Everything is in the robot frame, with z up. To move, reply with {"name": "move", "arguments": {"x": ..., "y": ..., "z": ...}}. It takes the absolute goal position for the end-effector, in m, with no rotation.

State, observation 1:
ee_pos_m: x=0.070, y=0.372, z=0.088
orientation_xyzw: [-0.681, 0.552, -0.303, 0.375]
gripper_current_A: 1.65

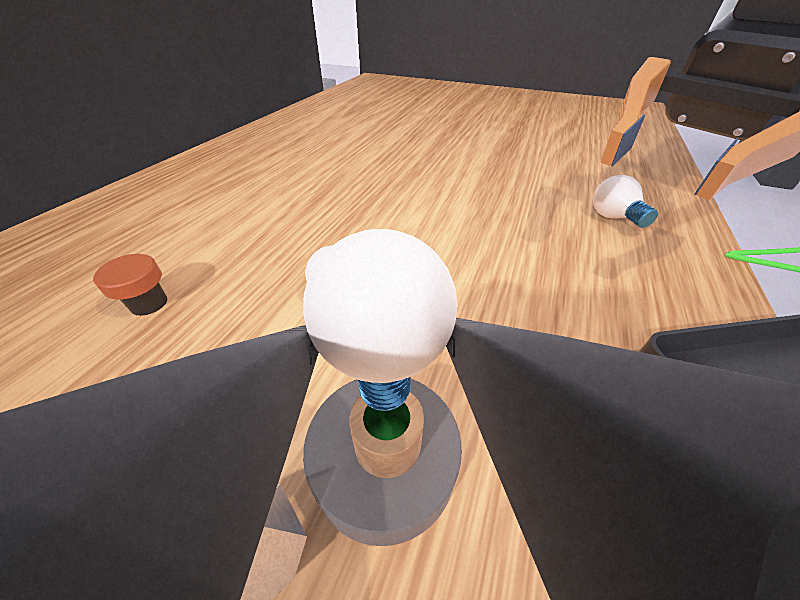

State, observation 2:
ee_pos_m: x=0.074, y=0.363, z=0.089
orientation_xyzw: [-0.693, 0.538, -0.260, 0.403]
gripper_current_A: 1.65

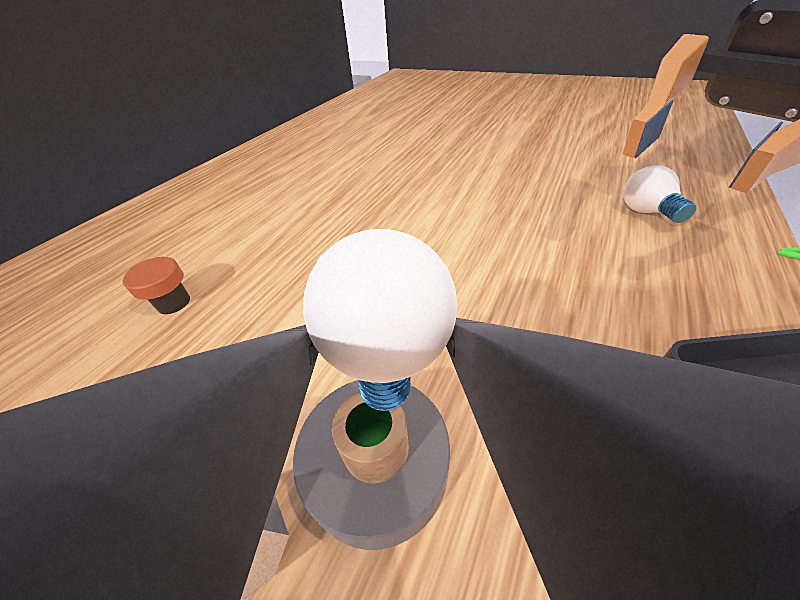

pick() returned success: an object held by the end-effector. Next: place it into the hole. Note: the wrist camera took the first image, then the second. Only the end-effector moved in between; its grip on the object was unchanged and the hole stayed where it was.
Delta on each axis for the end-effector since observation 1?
x=0.004, y=-0.009, z=0.001
